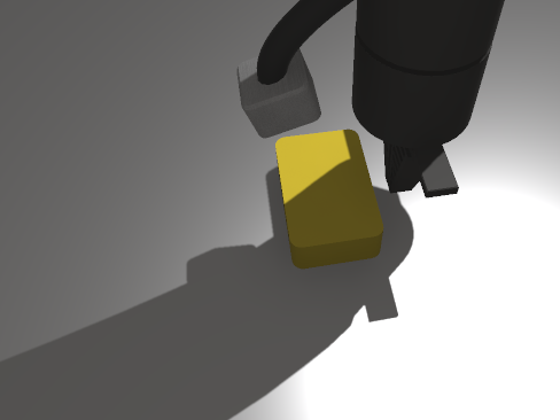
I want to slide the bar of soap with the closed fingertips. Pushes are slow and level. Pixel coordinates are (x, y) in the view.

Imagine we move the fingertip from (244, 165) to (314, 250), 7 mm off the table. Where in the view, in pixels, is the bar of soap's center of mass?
(326, 195)

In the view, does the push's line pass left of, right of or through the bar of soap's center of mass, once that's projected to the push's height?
Left of it

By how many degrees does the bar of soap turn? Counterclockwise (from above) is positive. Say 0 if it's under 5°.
15
